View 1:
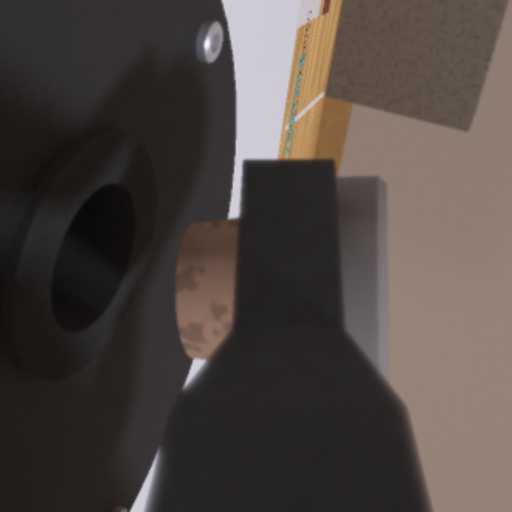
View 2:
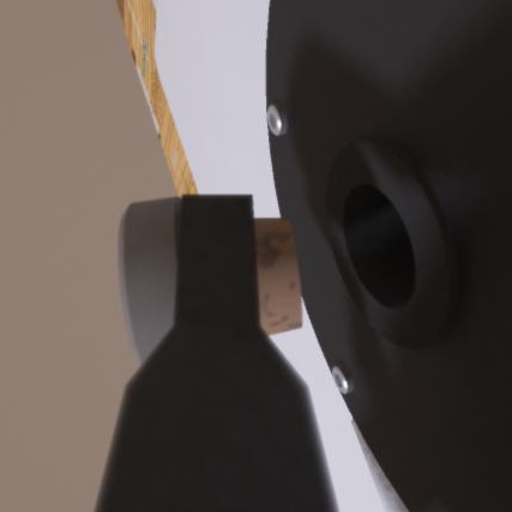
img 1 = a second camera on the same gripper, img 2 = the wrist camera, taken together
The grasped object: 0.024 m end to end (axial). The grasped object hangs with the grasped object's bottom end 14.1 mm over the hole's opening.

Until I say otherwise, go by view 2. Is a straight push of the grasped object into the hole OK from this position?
No. Tilt the grasped object's tail end 10° toward the bottom of the picture and 15° nearer to the camera, pivoting on its leading end. Then slide it straight in.
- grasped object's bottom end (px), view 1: (195, 290)
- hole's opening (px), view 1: (97, 258)
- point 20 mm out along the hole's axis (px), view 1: (238, 305)
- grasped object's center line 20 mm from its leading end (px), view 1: (355, 290)
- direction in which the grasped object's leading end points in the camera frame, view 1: [-0.99, 0.01, 0.16]
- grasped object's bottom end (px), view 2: (294, 272)
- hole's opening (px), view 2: (375, 247)
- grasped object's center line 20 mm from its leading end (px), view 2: (164, 288)
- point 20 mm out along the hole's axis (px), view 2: (258, 284)
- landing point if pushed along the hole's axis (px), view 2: (375, 247)
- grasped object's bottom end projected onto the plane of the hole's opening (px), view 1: (97, 258)

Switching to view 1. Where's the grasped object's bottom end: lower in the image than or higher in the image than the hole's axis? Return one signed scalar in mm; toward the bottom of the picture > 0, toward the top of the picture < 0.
0.0
